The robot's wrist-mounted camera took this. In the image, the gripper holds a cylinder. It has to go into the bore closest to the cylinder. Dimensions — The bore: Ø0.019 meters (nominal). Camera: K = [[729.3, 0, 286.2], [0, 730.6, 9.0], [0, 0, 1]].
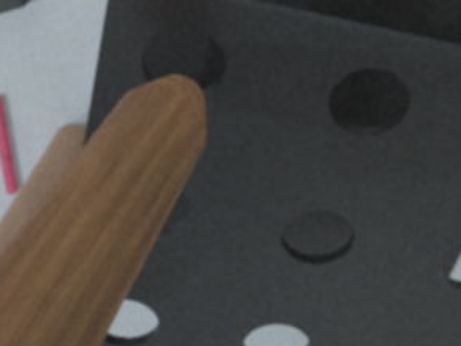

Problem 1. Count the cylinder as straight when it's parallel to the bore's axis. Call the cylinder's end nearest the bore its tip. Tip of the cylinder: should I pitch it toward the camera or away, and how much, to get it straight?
Toward, 2°
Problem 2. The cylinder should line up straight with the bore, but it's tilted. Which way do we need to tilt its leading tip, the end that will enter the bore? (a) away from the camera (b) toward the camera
b
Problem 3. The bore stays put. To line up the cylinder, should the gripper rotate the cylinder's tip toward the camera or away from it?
Rotate the tip 2° toward the camera.
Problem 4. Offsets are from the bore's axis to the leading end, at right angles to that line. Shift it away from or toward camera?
Toward
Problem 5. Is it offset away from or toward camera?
Away
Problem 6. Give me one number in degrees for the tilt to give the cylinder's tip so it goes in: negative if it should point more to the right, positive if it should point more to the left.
+13°
